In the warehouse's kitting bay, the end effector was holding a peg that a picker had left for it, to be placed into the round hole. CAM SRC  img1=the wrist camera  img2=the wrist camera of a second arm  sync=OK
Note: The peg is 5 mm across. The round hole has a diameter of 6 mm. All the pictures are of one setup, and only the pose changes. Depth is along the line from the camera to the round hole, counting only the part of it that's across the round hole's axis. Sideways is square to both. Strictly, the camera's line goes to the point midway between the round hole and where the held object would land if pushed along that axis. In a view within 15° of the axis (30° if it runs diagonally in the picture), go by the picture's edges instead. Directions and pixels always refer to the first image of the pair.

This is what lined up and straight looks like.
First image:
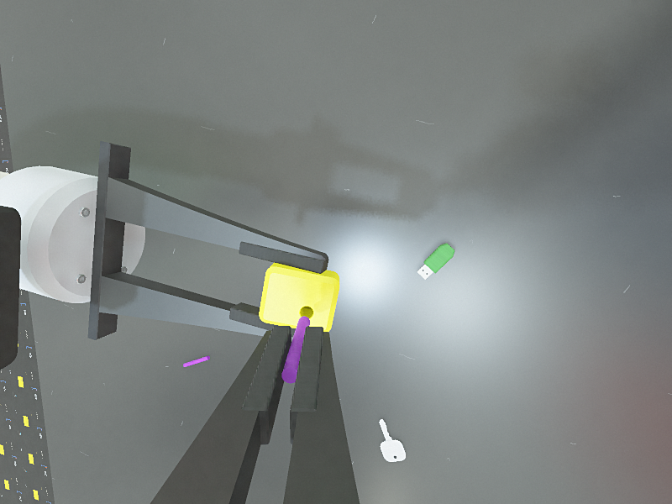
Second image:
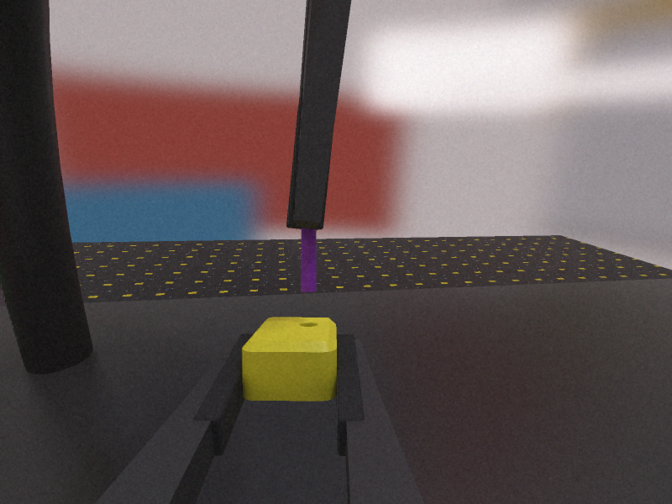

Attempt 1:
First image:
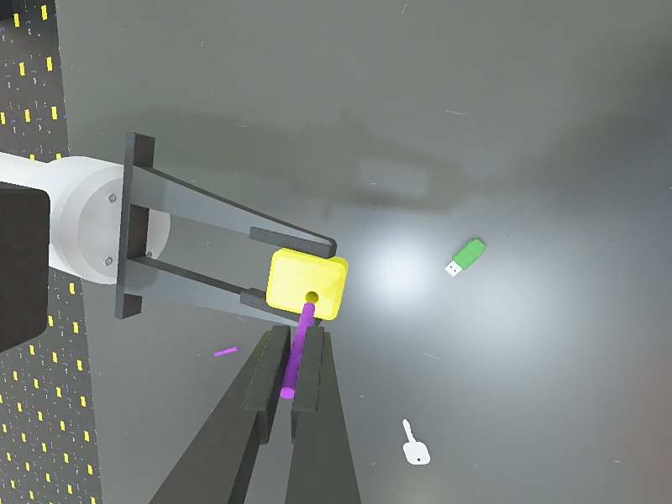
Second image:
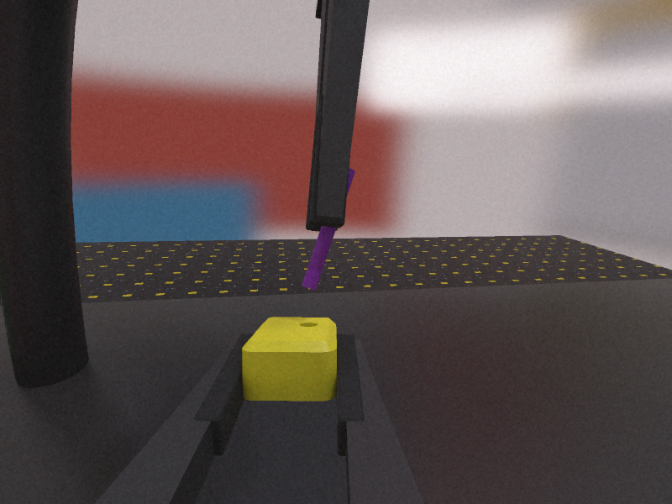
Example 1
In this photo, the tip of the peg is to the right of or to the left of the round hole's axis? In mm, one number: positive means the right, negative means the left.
1
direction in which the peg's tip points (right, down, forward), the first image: [0.10, -0.49, 0.87]
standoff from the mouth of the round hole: 12 mm

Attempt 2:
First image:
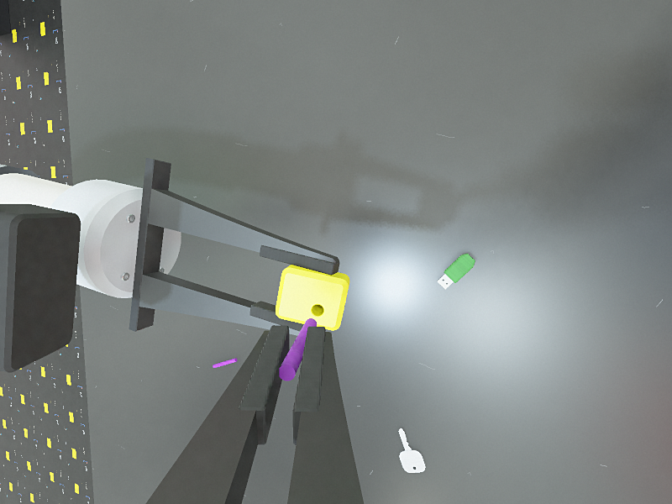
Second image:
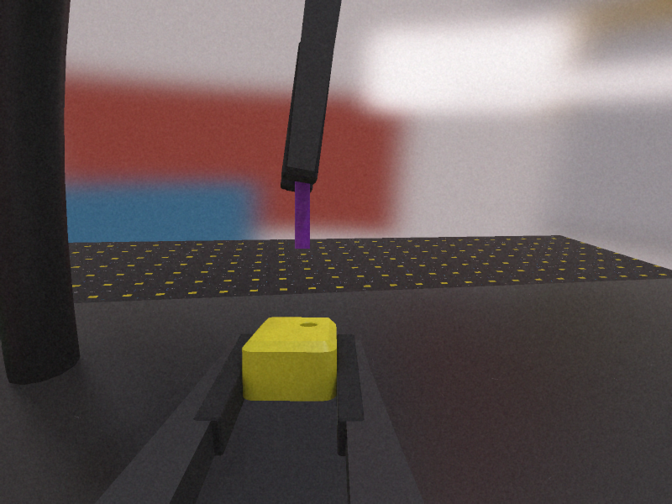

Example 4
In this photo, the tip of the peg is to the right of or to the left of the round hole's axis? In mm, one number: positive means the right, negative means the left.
0
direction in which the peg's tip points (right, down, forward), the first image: [0.10, -0.15, 0.98]
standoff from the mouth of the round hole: 25 mm
